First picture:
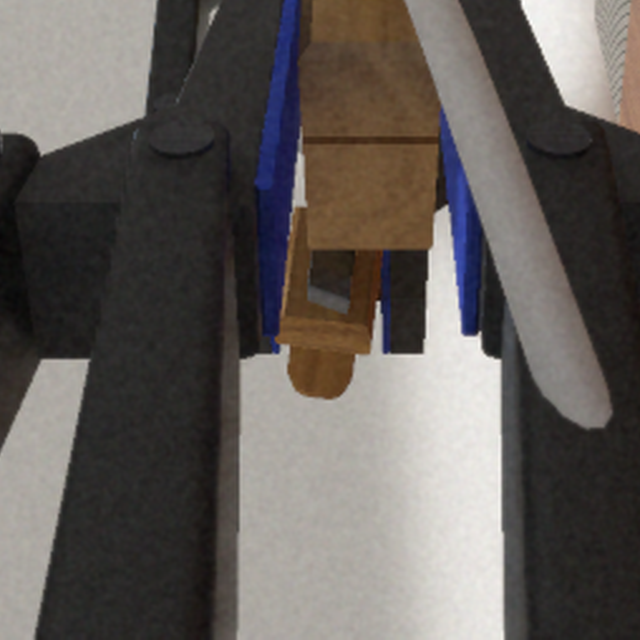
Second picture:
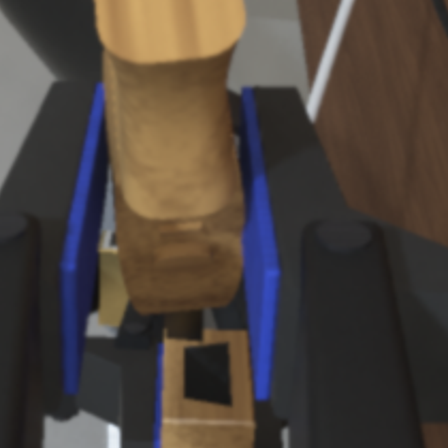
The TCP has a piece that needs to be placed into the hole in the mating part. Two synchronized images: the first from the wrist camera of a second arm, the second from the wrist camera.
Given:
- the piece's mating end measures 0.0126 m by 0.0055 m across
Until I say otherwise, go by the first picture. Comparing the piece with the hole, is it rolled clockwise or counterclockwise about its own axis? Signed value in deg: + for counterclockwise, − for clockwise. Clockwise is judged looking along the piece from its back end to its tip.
6

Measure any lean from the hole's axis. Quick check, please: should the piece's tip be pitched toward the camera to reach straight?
No

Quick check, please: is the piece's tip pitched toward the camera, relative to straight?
Yes

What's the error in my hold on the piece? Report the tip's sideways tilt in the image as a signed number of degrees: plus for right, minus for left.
2°

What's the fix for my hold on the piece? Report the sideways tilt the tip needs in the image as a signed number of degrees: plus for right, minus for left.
-2°
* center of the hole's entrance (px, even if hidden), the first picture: [370, 177]
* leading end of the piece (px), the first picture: [334, 247]
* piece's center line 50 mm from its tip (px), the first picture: [330, 293]
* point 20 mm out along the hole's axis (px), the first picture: [370, 280]
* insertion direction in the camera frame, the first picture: [0.00, -0.74, -0.67]
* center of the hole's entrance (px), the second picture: [207, 372]
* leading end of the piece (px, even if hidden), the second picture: [180, 306]
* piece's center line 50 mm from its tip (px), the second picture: [170, 130]
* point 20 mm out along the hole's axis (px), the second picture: [212, 269]
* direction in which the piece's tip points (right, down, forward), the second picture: [0.04, 0.52, 0.86]
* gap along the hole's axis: 12.7 mm
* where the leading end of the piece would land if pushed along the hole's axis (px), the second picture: [178, 370]
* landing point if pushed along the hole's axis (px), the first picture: [332, 179]
